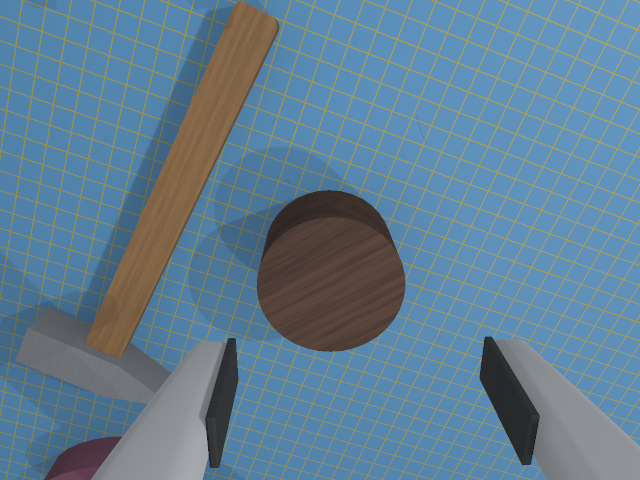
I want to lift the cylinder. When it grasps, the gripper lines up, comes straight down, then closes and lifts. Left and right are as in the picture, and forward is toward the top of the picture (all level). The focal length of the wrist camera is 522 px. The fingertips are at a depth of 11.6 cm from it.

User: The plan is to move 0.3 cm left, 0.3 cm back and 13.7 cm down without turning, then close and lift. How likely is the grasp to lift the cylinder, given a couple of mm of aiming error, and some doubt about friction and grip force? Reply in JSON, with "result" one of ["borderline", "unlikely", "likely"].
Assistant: {"result": "unlikely"}

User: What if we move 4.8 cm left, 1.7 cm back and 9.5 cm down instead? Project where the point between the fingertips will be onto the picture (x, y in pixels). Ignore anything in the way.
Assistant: (218, 261)

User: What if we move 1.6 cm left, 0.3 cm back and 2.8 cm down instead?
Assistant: (292, 309)

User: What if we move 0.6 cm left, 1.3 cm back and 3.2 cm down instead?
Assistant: (328, 333)

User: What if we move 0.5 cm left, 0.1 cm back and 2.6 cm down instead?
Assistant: (334, 304)

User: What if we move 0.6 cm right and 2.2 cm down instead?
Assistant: (375, 309)

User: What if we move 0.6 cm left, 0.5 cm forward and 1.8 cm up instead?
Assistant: (336, 392)
